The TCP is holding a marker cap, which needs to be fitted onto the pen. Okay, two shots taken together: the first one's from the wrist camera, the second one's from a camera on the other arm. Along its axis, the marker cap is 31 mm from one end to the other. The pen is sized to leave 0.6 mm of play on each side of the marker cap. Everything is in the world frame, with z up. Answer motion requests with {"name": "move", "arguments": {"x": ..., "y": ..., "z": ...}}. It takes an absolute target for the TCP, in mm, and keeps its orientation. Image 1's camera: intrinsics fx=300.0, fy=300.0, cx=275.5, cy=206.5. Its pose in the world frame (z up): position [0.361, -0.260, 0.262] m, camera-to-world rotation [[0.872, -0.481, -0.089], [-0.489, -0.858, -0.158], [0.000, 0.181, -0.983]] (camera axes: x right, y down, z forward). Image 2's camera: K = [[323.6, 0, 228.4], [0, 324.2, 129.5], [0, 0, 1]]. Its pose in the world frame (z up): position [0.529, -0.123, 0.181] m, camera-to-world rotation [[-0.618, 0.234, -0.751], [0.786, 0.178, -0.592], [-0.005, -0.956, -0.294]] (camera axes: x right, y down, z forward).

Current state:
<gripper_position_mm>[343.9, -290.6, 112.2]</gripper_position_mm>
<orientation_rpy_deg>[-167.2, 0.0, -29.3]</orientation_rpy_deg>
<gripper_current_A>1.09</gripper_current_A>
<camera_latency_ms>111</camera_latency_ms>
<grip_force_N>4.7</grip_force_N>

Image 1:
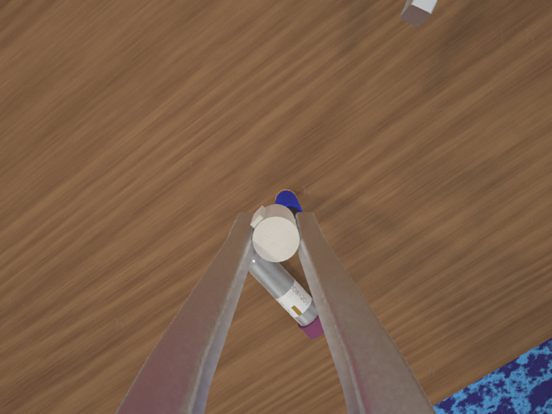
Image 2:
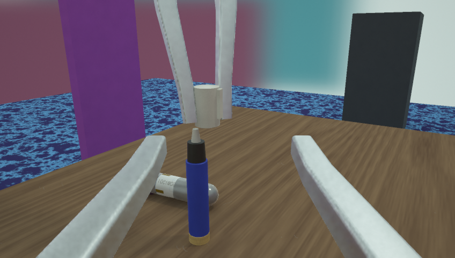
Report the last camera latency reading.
111 ms
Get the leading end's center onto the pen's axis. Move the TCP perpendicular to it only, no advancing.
{"name": "move", "arguments": {"x": 349.3, "y": -298.9, "z": 112.2}}
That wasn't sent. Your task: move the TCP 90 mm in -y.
{"name": "move", "arguments": {"x": 343.9, "y": -380.6, "z": 112.2}}
